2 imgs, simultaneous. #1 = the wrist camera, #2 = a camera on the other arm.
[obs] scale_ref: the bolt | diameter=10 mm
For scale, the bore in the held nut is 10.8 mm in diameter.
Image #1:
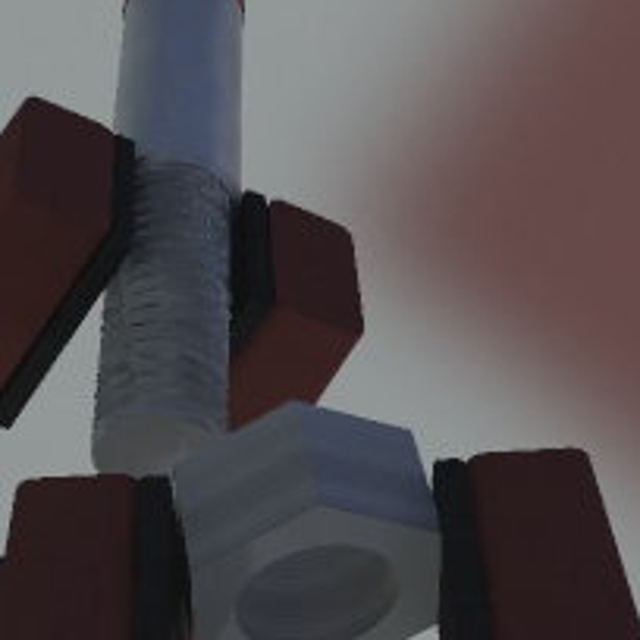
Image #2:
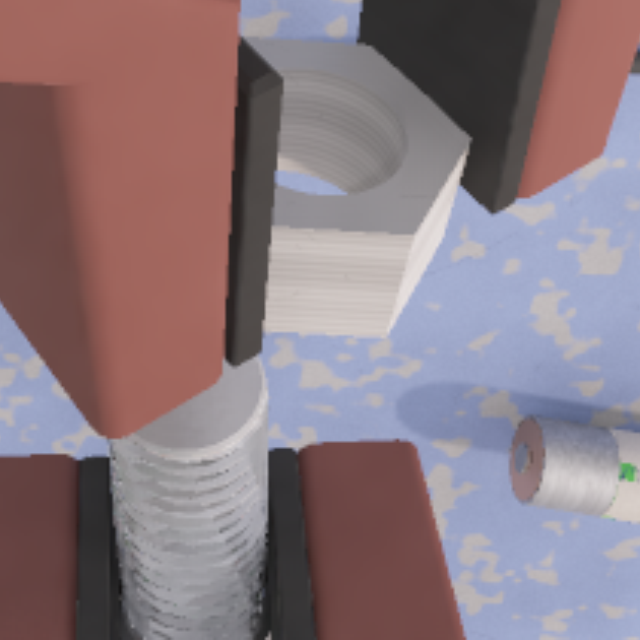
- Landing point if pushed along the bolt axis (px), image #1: [290, 433]

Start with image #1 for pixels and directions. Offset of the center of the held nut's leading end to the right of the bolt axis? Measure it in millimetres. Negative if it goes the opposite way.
+9.3

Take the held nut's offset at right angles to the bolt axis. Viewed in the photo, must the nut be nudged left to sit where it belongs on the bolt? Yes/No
Yes

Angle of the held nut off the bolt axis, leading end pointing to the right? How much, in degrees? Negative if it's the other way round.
-10

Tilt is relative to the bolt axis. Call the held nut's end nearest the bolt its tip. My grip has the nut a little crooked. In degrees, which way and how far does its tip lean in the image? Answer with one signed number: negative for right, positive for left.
10°
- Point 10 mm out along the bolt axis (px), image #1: [150, 582]

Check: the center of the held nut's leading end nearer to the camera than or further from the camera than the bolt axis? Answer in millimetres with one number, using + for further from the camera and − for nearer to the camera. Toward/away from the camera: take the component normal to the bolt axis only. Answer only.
-2.9

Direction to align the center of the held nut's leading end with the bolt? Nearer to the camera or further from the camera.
Further
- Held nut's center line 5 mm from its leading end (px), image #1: [306, 552]

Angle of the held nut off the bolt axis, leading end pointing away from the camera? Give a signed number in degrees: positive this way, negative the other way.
+1

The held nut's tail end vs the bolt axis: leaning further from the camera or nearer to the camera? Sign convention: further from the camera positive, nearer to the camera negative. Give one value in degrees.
-1
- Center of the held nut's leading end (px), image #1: [291, 489]
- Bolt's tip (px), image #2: [185, 381]
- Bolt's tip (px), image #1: [158, 457]
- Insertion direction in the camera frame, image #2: [0.03, 0.76, 0.65]
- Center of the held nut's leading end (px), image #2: [291, 233]
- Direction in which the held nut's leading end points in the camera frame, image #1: [-0.16, -0.54, 0.83]
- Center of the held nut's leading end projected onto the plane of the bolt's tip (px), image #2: [290, 281]
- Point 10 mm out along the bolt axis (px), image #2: [180, 276]
